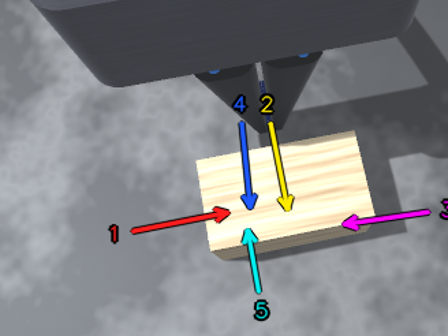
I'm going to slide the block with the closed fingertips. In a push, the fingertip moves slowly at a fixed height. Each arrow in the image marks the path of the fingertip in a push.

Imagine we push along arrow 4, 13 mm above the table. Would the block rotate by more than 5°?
Yes.

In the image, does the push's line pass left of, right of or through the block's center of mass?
Left of it

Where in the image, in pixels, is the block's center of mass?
[285, 198]

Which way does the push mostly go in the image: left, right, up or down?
down

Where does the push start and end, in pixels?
From [241, 123] to [250, 207]
